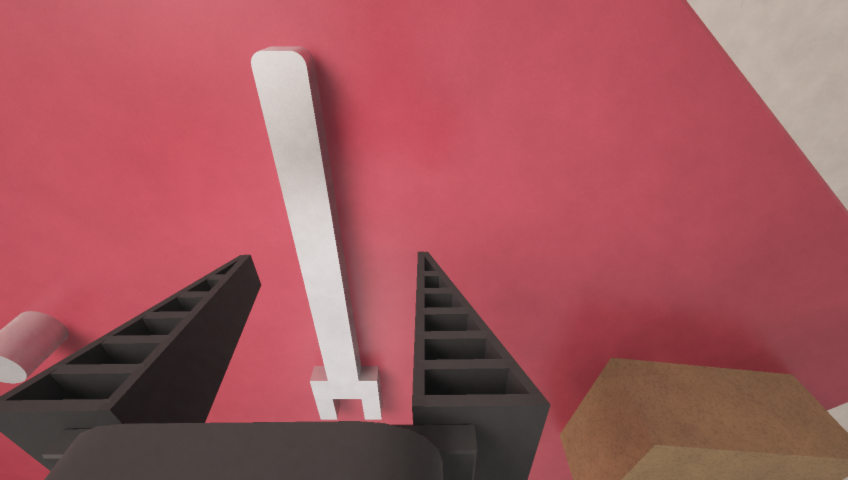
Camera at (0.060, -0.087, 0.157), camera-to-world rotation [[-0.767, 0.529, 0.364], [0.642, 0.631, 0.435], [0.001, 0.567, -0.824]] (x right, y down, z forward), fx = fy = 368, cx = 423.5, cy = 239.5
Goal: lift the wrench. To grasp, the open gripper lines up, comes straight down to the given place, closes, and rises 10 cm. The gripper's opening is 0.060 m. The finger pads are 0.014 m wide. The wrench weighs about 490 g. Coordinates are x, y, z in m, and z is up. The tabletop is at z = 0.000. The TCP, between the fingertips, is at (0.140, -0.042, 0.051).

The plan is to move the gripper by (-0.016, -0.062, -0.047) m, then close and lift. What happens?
It swings in the fingers, since they grip too far from its center of mass.
